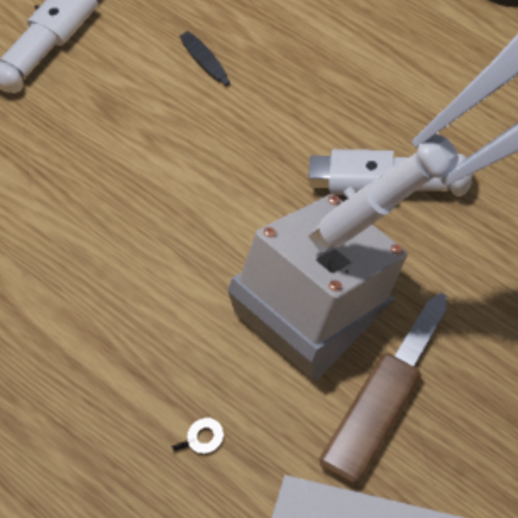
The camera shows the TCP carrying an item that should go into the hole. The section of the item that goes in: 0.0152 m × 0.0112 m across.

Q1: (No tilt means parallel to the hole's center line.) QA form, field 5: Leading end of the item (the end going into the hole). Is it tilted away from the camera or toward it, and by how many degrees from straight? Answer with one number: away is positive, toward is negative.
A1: 7.5°
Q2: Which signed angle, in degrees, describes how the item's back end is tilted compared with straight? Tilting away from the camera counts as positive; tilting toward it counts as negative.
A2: -7.5°
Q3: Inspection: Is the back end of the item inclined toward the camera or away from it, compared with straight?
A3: The back end is inclined 7.5° toward the camera.
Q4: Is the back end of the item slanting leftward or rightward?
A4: It slants rightward.
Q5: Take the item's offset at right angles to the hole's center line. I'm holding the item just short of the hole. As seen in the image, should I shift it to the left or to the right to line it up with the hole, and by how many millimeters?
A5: To the right, 9.4 mm
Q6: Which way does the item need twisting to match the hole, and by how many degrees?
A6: Clockwise, 10.4°
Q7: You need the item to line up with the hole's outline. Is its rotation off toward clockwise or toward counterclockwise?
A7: It's off toward counterclockwise.
